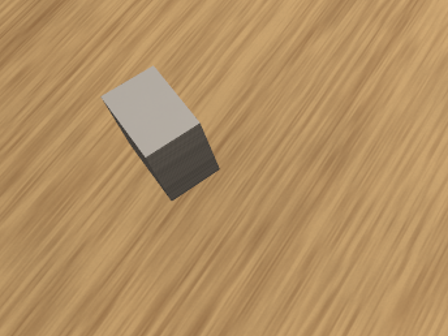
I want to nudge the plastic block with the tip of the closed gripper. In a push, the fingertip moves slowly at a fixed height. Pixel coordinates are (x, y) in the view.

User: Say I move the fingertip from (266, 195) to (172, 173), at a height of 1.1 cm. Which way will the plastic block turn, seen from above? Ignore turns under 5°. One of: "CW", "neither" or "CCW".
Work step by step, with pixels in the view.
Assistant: In the view, it goes mostly left.
The center of mass is at (162, 134). Projected to the push's height, it's at (167, 143).
The push's line passes below the center of mass.
Pushing left, below the center of mass, turns it clockwise.
Answer: CW
